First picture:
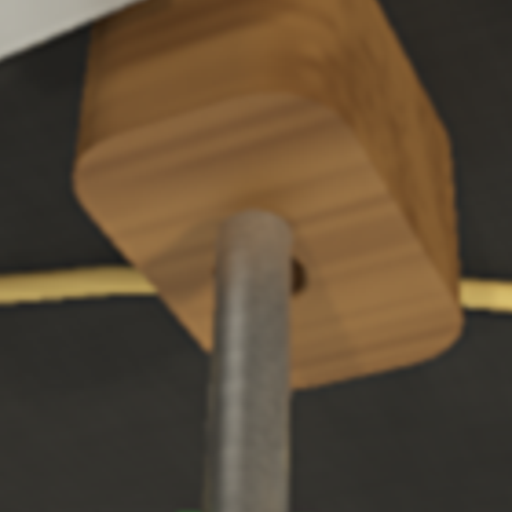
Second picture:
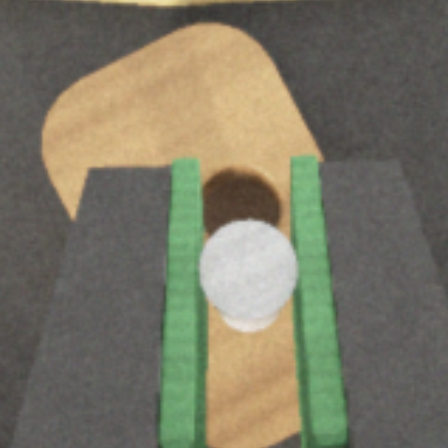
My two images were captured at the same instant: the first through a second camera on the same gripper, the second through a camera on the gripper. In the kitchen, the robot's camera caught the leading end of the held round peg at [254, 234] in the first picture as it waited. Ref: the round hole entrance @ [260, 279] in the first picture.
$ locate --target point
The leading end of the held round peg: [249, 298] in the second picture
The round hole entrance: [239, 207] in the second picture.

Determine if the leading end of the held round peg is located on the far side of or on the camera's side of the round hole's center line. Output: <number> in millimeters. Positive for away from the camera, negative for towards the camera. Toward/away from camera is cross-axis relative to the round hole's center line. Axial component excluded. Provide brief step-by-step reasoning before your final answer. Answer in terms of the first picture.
Leading end at [254, 234], round hole at [260, 279]
Gap along the axis ≈ 2.6 mm
Pushed straight in, it lands at [254, 215]
Its miss has a component of 64.1 px towards the camera
Scale that way ≈ 5.85 px/mm
Offset = 64.1 / 5.85 = 11.0 mm
=> -11.0

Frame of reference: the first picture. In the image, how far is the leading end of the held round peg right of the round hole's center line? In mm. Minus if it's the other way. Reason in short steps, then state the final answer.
Leading end at [254, 234], round hole at [260, 279]
Gap along the axis ≈ 2.6 mm
Pushed straight in, it lands at [254, 215]
Its miss has a component of 7.6 px left
Scale that way ≈ 9.44 px/mm
Offset = 7.6 / 9.44 = 0.8 mm
=> -0.8

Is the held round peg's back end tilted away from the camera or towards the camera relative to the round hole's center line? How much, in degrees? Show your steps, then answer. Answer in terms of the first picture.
If it were straight, the held round peg would be seen about 51° from end-on
It's seen about 51° from end-on
Its back end leans 51 - 51 = 0°
=> 0°
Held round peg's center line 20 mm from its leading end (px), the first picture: [249, 400]
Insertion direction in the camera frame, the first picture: [0.04, -0.80, 0.59]
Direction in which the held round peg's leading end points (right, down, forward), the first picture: [0.04, -0.80, 0.59]
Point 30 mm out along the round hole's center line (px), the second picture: [236, 172]
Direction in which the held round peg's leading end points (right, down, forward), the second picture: [-0.08, 0.01, 1.00]
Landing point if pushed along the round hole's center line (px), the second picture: [249, 299]

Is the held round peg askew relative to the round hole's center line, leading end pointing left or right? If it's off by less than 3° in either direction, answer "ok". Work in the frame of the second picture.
ok

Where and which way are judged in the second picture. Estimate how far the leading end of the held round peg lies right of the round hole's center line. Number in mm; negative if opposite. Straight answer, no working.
1.2
